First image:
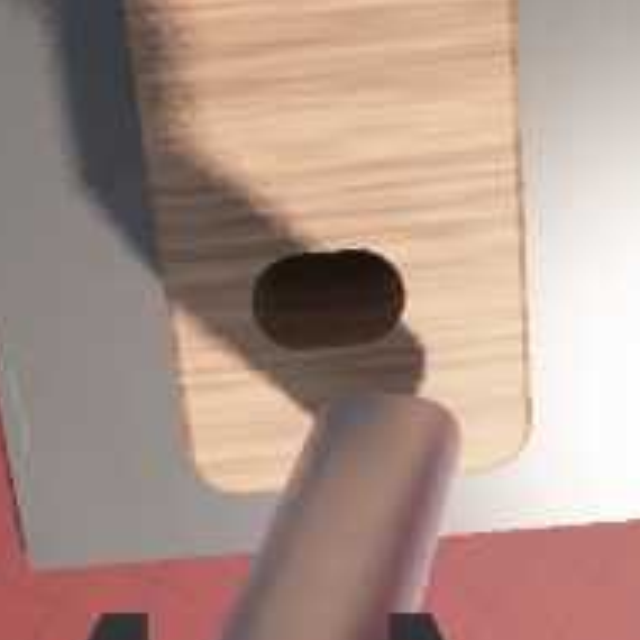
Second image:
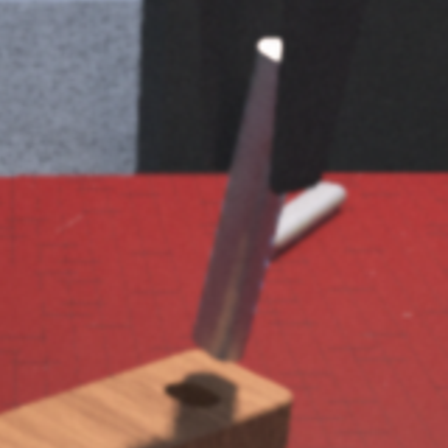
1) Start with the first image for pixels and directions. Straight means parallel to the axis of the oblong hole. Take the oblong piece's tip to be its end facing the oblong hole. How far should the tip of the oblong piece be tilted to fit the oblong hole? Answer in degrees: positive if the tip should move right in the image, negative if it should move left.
-11°
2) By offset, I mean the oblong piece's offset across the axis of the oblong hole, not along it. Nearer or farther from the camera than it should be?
farther
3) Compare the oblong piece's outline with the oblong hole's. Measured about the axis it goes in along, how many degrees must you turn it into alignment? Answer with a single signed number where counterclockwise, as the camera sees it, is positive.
+6 degrees
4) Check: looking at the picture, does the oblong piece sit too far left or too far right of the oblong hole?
Too far right
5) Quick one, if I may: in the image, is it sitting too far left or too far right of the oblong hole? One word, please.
right
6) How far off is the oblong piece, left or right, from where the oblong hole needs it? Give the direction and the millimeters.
5 mm right
